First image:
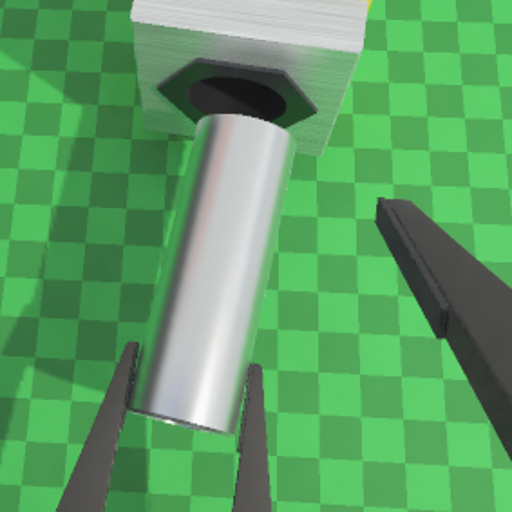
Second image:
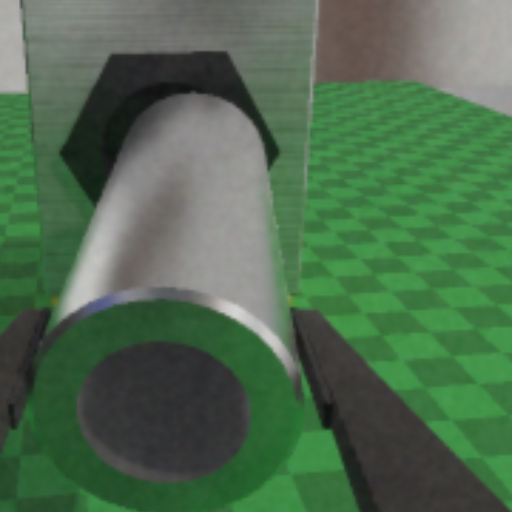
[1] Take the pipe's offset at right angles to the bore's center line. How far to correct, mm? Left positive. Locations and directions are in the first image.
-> 6.0 mm

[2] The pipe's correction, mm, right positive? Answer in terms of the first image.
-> -6.0 mm

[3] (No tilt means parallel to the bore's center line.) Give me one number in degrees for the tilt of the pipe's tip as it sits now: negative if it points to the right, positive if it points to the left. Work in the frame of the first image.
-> -4°

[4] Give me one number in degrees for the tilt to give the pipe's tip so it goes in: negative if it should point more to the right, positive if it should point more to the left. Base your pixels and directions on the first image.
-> +4°

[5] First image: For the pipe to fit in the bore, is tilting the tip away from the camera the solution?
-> Yes

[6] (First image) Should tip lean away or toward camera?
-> away

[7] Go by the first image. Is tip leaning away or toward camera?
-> toward
